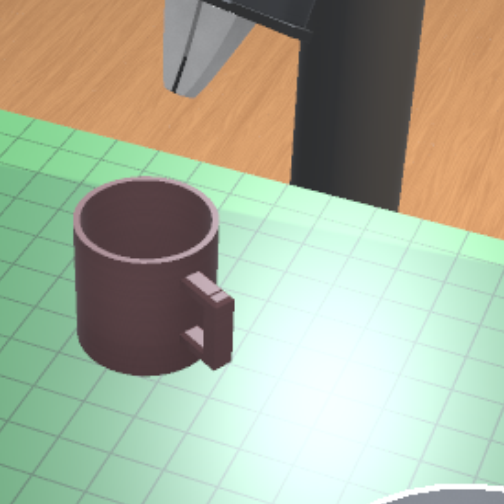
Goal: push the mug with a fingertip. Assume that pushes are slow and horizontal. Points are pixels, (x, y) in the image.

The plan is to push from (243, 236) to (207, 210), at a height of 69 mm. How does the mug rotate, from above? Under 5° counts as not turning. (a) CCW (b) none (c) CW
a
